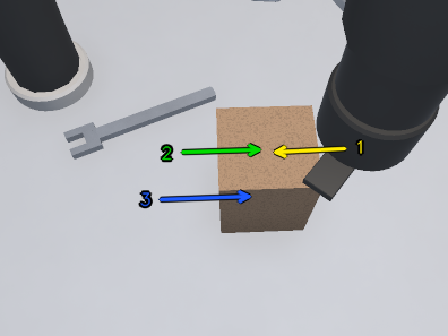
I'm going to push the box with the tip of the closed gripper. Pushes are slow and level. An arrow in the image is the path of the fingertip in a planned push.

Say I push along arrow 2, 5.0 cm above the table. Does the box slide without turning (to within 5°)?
No.
